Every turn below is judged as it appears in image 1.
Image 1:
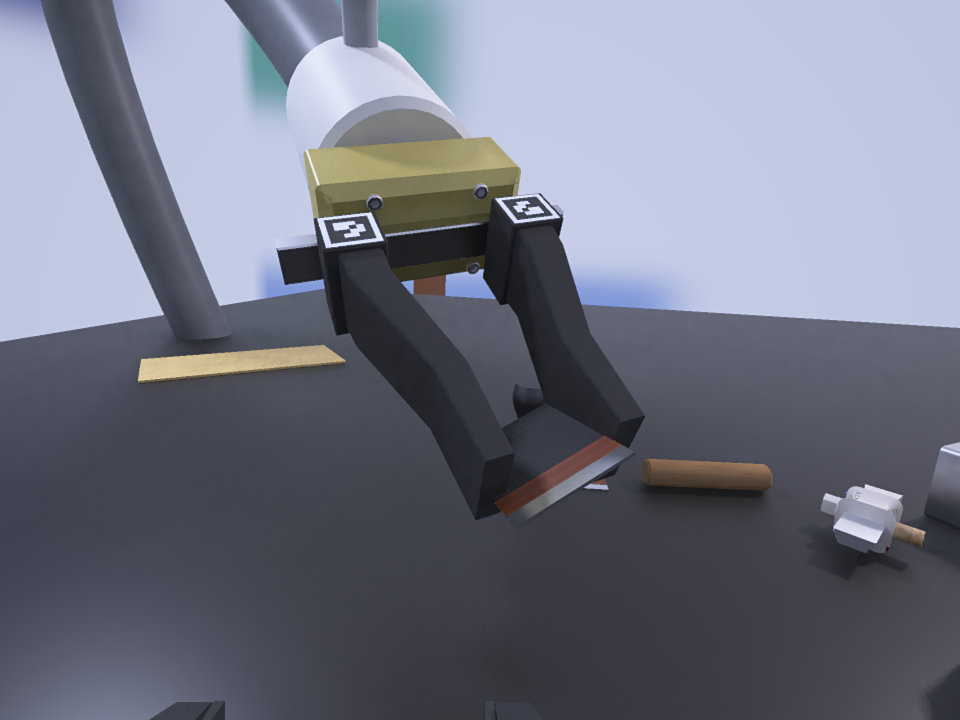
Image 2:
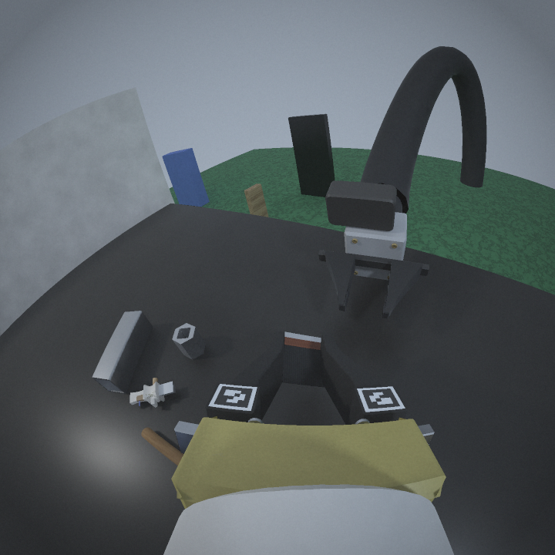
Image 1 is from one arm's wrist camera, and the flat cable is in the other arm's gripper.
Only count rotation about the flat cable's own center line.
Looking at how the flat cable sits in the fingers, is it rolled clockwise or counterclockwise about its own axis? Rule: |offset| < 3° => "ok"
counterclockwise
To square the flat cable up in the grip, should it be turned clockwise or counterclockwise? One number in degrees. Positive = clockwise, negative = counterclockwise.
15
